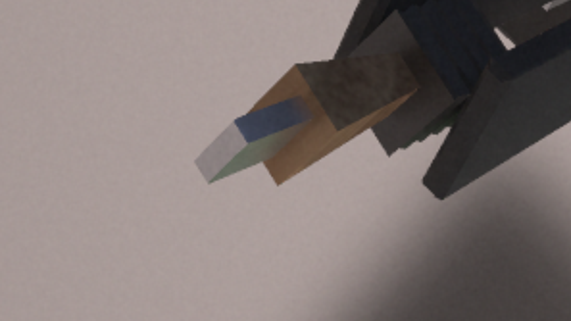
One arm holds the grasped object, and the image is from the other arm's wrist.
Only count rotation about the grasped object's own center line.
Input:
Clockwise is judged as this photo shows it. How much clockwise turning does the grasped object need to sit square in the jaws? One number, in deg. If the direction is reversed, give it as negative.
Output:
-15.3
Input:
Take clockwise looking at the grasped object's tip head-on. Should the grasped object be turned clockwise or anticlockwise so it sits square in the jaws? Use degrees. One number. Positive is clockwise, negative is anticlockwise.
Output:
-15.3
